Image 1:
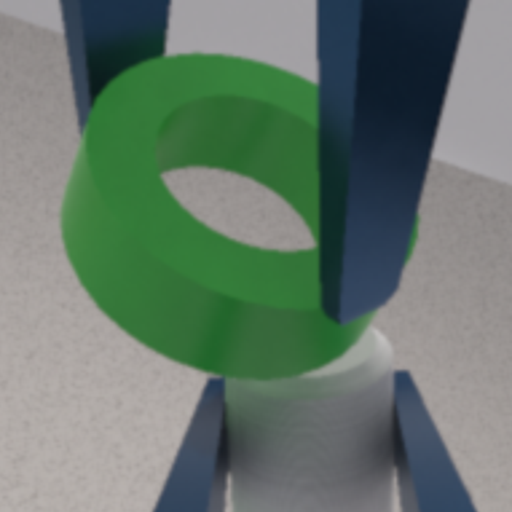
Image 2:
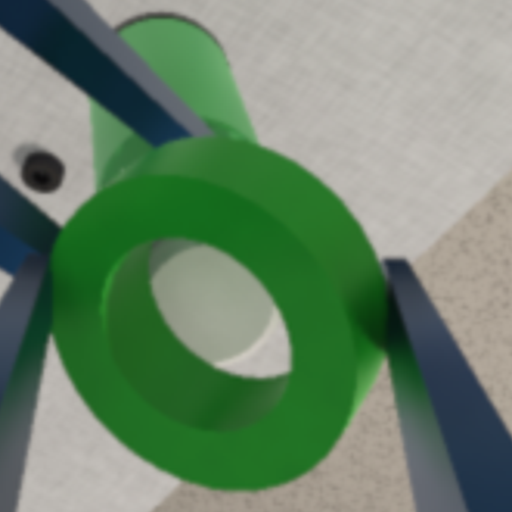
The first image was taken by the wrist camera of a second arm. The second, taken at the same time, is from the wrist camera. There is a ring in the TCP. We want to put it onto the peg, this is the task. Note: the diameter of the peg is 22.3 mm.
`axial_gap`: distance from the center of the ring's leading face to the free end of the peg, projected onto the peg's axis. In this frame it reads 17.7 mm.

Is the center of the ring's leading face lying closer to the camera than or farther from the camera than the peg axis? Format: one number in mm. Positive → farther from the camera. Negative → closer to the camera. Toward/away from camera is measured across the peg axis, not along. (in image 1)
-6.8
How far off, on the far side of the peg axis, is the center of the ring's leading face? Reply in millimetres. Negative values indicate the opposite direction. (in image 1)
-6.8
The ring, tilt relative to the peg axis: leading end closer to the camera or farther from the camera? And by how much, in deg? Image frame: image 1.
24° farther
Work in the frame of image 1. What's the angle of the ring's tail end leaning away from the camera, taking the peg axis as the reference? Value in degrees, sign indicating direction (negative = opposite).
-24
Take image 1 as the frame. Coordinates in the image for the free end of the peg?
(307, 340)
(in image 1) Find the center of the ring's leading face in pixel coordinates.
(224, 240)
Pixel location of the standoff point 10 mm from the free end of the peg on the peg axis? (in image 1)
(305, 270)
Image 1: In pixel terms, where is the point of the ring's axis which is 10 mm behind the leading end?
(250, 184)
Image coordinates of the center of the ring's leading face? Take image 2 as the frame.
(236, 287)
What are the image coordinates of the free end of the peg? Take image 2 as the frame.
(209, 305)
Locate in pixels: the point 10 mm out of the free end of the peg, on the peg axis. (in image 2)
(217, 342)
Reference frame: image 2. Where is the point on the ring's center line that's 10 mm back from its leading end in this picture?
(202, 325)
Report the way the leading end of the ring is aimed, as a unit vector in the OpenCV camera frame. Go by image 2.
[0.45, -0.24, 0.86]
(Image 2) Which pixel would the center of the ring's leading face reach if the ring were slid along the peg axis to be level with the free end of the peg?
(219, 225)
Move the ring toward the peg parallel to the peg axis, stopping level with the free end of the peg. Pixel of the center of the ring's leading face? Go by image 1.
(231, 371)
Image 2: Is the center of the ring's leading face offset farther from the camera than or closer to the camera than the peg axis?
Closer
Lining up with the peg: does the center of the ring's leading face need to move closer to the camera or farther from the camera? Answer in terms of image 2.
Farther
